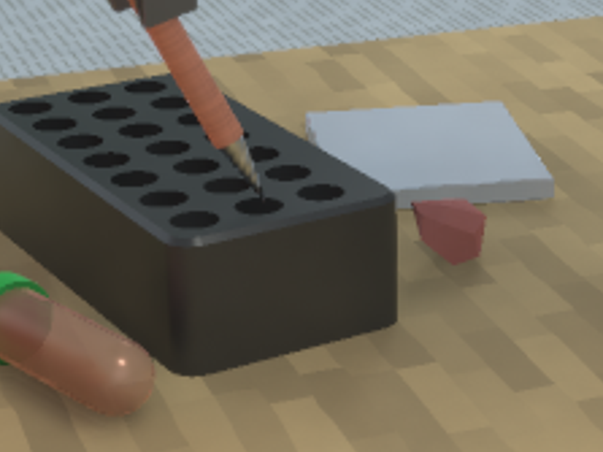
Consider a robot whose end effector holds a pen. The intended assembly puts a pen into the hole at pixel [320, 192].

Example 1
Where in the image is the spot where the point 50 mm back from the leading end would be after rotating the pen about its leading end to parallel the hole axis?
[259, 26]
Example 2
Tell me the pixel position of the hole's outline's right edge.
[345, 191]
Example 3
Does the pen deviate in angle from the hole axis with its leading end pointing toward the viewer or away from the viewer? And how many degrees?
Away, 5°
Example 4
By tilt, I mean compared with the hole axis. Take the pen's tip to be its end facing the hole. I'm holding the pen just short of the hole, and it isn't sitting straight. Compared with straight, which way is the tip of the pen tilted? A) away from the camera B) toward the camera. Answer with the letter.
A
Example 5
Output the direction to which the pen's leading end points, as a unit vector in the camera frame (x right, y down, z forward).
[0.40, 0.82, 0.41]
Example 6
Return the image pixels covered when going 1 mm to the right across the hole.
3.6
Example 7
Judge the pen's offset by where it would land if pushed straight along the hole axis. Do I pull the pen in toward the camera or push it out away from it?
Push it out away from the camera, 6.5 mm.
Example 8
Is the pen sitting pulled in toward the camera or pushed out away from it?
Pulled in toward the camera, 6.5 mm.
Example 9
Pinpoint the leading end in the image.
[265, 201]
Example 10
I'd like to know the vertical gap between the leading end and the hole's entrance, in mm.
0.3 mm
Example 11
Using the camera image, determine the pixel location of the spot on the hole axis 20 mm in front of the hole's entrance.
[319, 124]
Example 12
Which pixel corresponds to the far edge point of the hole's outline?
[320, 184]
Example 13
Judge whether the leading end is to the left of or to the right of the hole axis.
Left
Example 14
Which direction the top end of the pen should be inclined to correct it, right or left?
It should be inclined to the right.
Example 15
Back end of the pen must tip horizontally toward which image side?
Right
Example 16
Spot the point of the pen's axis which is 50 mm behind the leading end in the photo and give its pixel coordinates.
[177, 50]
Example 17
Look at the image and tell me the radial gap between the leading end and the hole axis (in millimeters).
16.6 mm
